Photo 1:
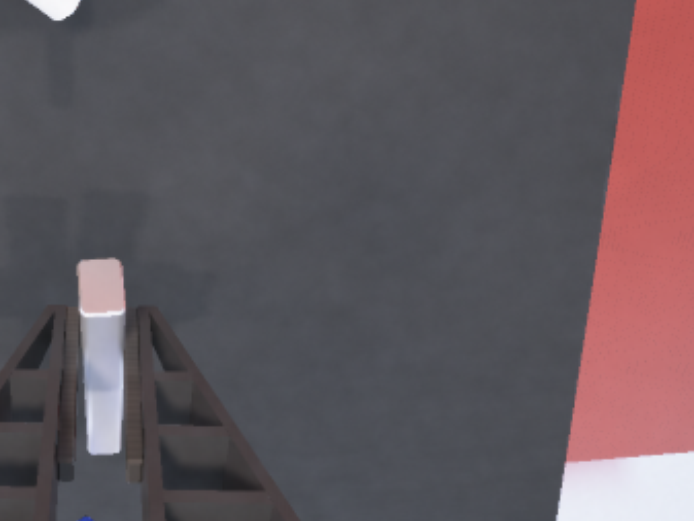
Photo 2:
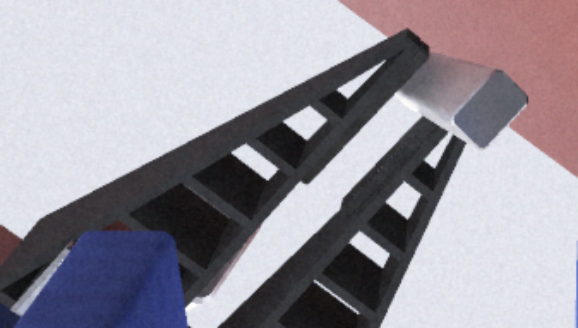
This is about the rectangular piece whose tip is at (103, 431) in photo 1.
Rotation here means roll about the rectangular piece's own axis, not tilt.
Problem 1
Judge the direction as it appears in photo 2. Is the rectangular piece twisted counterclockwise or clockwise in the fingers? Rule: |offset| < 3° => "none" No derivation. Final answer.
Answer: clockwise
